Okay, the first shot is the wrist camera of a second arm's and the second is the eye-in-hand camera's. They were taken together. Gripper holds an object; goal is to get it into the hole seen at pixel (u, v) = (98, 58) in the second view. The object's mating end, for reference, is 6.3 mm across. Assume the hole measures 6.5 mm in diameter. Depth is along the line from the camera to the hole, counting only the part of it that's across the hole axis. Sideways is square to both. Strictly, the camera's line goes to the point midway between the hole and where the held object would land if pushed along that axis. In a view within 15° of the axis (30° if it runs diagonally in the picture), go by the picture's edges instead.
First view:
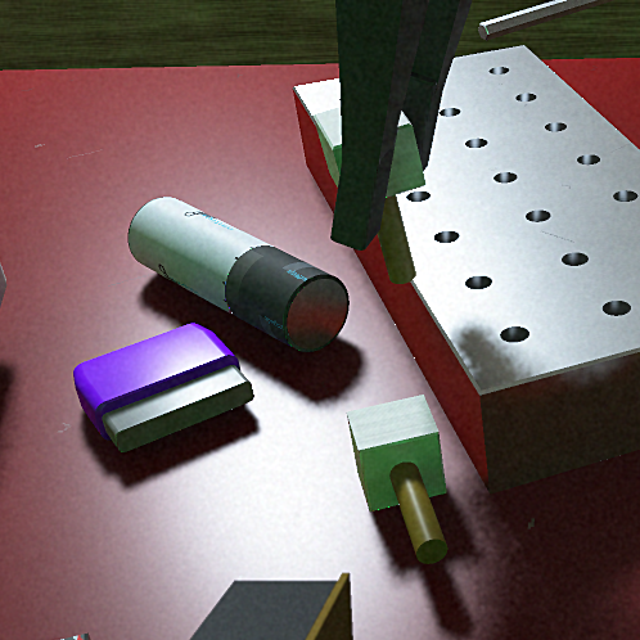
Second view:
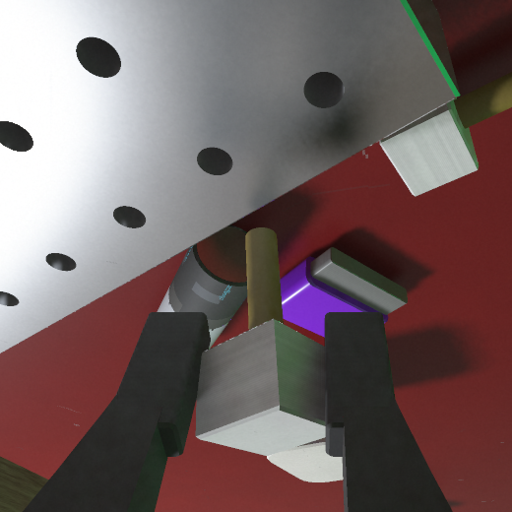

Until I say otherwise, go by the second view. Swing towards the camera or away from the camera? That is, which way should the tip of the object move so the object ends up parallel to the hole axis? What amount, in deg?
1° away
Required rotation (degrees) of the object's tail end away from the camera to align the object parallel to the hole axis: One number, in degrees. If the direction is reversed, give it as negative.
-1
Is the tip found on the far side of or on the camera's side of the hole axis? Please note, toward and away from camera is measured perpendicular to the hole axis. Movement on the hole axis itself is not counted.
Far side
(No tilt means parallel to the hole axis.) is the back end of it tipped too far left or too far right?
right
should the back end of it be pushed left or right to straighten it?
left
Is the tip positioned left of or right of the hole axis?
Right
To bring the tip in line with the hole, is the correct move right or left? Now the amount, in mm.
33 mm left
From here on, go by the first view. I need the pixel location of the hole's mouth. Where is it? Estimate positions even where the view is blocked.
[575, 259]
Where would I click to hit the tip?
[403, 276]
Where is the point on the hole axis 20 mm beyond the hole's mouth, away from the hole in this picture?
[571, 184]
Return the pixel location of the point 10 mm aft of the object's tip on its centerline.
[393, 240]
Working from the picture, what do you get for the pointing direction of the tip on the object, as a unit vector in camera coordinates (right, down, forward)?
[0.11, 0.76, 0.64]
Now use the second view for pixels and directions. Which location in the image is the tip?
[261, 237]
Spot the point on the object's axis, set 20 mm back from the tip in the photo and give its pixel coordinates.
[266, 323]
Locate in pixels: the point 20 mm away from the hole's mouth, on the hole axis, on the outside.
[61, 142]
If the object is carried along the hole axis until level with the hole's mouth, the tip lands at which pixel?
[262, 221]
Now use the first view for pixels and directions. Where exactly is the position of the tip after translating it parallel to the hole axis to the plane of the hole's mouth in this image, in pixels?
[405, 292]
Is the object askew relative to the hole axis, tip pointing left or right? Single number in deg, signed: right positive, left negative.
+5
